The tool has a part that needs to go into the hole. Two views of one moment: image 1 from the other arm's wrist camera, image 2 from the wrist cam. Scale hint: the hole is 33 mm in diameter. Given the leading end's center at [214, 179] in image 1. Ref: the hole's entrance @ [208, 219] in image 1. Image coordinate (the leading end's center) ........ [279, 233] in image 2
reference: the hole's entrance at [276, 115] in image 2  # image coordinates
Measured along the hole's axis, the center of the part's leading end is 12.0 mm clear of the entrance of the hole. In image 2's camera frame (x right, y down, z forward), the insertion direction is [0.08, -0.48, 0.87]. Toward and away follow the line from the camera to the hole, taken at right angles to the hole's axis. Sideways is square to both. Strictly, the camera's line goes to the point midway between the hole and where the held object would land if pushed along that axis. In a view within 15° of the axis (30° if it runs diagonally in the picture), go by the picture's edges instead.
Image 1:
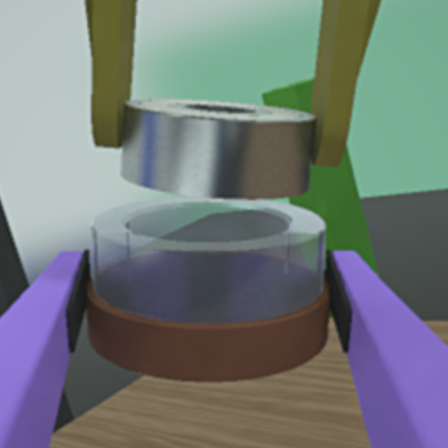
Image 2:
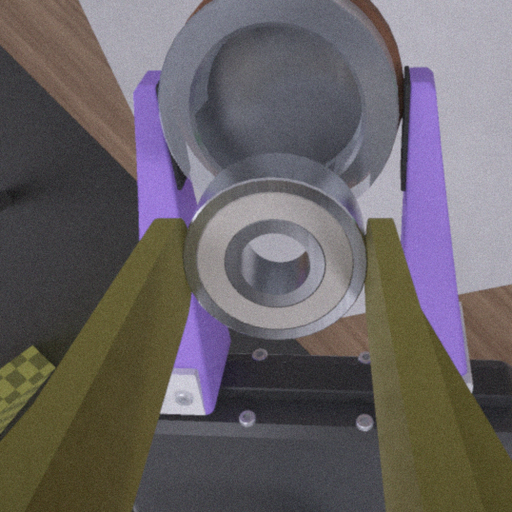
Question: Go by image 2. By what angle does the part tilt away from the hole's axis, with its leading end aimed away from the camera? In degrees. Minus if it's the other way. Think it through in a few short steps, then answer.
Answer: If it were straight, the part would be seen about 28° from end-on
It's seen about 27° from end-on
Its back end leans 28 - 27 = 1° closer to the camera, so its leading end points farther from the camera
So: 1
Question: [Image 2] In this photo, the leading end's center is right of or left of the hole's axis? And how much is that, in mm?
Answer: Right, 8.3 mm
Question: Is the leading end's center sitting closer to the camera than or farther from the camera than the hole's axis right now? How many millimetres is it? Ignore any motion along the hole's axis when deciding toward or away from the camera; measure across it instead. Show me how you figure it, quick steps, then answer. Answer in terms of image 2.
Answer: Image 2: leading end at [279, 233], hole at [276, 115]
Image 1: leading end at [214, 179], hole at [208, 219]
Let g be the gap along the axis, d the offset away from image 2's camera, and s the offset to the right in image 2
s ≈ 8.3 mm
In image 2 it looks 19.7 mm out along the axis: 0.32 g + 0.94 d - 0.1 s = 19.7
In image 1 it looks 7.0 mm out along the axis: 0.97 g - 0.22 d - 0.09 s = 7.0
Solving: g = 12.0 mm, d = 17.8 mm
So: Farther, 17.8 mm
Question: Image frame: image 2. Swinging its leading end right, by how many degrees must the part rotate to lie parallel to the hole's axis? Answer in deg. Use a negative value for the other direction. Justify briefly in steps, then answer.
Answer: Leading end at [279, 233]
10 mm back along its center line: [275, 259]
If it were straight, that would be at [271, 259]
The difference has a component of 3.8 px right
At about 5.61 px/mm, that's 3.8 / 5.61 = 0.7 mm
Its back end leans asin(0.7 / 10) = 4° that way, so its leading end points left
So: 4
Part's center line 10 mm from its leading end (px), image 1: [219, 121]
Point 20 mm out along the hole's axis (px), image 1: [208, 120]
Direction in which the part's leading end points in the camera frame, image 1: [-0.07, 0.97, 0.25]
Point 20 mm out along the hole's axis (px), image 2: [260, 150]
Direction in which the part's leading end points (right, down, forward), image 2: [0.01, -0.48, 0.88]
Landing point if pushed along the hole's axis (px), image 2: [287, 207]
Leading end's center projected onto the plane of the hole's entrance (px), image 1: [214, 245]
